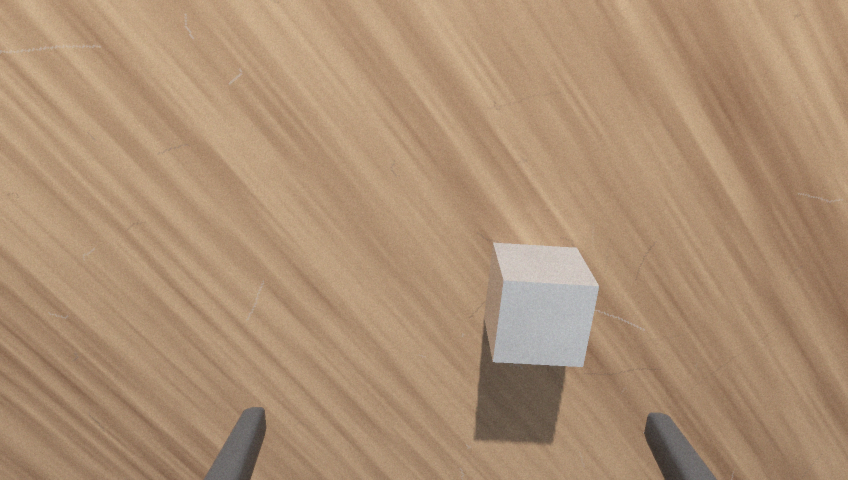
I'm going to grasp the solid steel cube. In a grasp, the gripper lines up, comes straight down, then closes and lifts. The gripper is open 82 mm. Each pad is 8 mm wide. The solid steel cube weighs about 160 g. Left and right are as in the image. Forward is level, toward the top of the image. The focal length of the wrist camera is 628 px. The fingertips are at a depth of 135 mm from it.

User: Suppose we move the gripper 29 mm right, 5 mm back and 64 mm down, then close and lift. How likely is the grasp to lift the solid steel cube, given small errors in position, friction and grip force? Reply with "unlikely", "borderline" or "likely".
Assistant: likely

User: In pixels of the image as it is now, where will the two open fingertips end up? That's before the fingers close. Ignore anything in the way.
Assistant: (405, 297) and (667, 301)
